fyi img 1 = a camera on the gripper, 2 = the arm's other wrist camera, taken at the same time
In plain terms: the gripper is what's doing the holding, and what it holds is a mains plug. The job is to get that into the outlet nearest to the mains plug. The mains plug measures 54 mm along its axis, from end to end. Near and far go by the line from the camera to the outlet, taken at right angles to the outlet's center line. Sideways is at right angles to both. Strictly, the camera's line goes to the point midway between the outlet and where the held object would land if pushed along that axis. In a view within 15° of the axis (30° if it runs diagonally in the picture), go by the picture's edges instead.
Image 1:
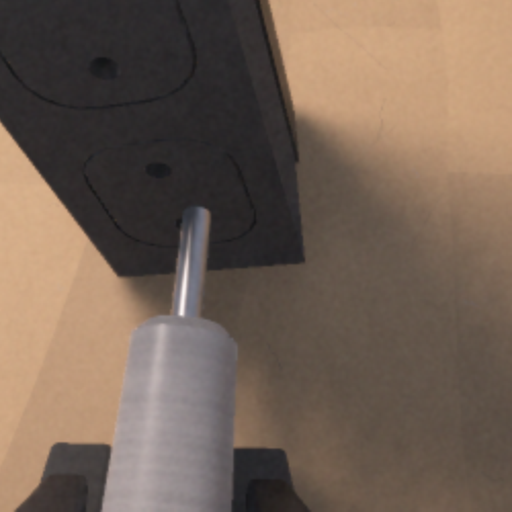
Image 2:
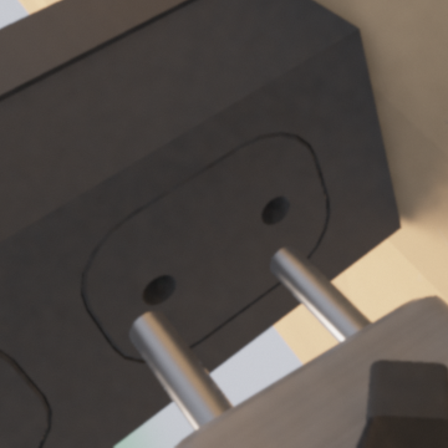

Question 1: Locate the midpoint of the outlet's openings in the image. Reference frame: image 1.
(173,198)
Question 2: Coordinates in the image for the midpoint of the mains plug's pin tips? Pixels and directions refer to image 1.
(194,238)
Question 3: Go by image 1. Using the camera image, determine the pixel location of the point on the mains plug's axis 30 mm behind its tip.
(173,458)
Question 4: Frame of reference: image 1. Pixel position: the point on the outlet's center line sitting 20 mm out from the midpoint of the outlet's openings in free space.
(162,307)
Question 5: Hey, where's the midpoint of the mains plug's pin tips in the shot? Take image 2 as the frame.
(217,288)
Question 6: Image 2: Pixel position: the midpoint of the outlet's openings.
(219,248)
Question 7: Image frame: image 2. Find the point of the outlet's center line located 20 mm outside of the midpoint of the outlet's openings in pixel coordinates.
(298,340)
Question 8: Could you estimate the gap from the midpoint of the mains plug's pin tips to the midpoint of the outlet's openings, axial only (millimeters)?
11 mm
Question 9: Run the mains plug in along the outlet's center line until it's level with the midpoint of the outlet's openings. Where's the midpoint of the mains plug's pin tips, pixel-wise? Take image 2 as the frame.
(178,239)
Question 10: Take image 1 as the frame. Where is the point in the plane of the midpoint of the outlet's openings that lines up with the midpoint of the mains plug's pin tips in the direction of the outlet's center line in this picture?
(198,182)
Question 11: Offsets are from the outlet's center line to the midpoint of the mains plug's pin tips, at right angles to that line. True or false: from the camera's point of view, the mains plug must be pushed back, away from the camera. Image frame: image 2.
True
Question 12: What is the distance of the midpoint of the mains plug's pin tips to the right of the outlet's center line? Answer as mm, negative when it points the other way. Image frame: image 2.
-3
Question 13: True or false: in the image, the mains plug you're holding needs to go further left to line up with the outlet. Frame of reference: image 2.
False
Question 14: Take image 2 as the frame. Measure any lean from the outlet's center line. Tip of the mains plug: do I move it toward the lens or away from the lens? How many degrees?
Away from the lens, 3°
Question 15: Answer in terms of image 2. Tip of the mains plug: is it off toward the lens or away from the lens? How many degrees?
Toward the lens, 3°
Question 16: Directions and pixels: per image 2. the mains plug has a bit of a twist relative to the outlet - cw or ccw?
cw
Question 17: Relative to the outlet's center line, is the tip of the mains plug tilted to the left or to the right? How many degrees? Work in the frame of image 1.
right, 2 deg
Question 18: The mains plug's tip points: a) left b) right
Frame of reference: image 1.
b
